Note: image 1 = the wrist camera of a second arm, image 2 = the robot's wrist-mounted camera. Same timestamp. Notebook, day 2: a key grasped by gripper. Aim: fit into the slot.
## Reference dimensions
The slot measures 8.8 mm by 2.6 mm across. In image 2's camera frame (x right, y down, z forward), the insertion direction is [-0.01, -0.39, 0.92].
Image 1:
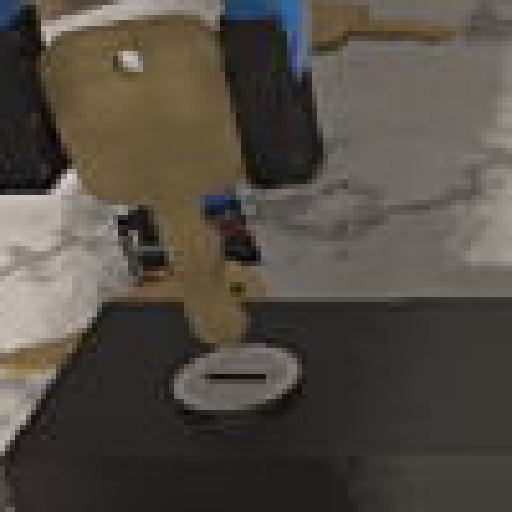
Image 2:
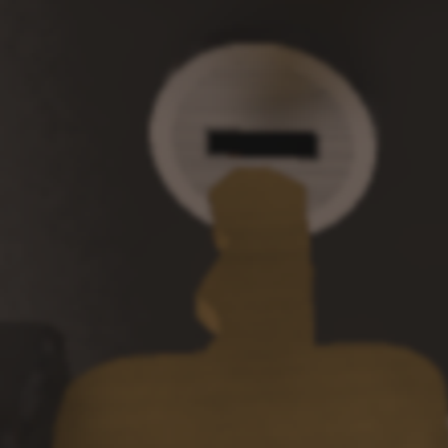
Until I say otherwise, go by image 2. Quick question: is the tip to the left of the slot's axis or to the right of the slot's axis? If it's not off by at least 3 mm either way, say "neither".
neither
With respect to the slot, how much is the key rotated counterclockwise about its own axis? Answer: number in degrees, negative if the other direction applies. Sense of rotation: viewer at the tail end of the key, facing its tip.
+1
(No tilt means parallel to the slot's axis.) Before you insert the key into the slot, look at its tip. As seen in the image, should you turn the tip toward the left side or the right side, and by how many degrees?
The right side, 7 degrees
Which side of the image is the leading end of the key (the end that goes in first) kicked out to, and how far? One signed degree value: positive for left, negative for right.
7°
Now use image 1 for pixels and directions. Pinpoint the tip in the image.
(231, 346)
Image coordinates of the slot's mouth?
(236, 377)
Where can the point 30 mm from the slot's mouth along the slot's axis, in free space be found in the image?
(197, 185)
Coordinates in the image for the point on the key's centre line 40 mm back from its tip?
(139, 85)
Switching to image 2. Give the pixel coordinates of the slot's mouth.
(262, 144)
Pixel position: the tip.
(251, 177)
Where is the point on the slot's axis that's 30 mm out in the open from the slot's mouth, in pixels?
(204, 376)
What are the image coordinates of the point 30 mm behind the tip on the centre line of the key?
(252, 423)
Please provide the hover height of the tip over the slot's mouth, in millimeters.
5.0 mm
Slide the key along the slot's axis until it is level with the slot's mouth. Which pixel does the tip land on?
(260, 144)
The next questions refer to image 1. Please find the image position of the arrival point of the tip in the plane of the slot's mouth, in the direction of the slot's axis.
(237, 377)
